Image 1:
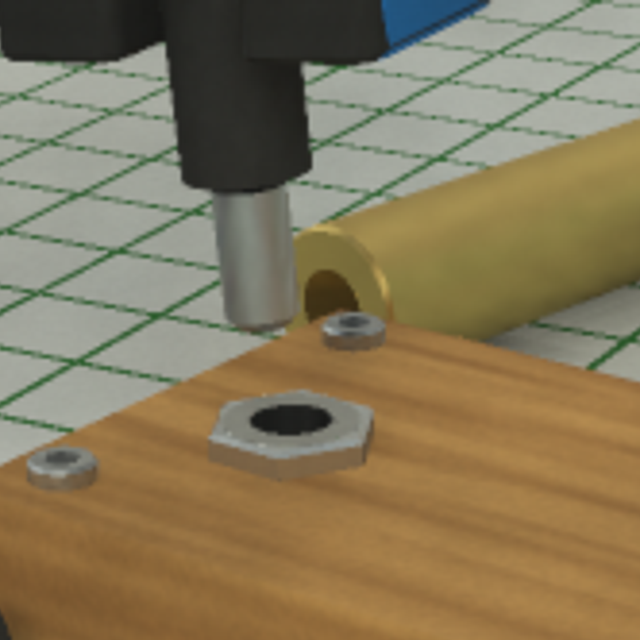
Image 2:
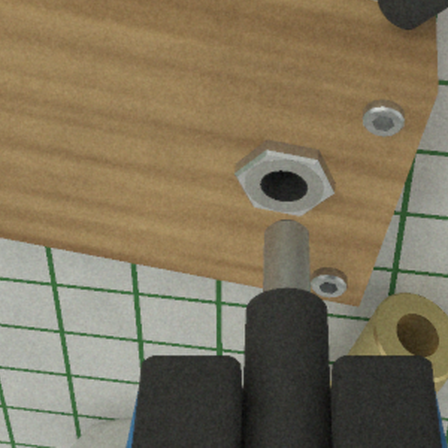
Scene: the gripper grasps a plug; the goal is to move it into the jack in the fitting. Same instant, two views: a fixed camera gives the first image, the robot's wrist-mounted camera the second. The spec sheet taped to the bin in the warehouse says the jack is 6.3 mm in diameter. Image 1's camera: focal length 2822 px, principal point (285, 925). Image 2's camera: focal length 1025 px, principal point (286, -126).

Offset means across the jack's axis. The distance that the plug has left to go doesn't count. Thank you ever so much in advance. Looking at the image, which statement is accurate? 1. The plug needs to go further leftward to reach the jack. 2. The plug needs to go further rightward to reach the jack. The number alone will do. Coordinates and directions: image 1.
2

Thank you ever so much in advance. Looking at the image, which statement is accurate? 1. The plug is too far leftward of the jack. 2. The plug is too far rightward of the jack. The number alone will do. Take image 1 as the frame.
1

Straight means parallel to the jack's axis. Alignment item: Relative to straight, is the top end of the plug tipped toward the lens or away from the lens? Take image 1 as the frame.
The top end is tipped 3° away from the lens.

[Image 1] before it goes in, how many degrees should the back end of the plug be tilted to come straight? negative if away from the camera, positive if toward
+3°

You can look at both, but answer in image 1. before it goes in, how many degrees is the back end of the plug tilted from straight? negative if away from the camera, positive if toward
-3°

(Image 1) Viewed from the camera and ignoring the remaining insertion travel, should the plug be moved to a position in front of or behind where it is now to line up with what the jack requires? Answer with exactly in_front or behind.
behind

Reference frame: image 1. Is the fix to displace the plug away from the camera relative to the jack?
Yes

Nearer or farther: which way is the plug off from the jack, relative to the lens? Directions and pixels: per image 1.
Nearer

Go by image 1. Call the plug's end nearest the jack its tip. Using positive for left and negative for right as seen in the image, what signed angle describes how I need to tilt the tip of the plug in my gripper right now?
5°

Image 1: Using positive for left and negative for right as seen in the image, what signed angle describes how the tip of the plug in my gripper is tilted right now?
-5°
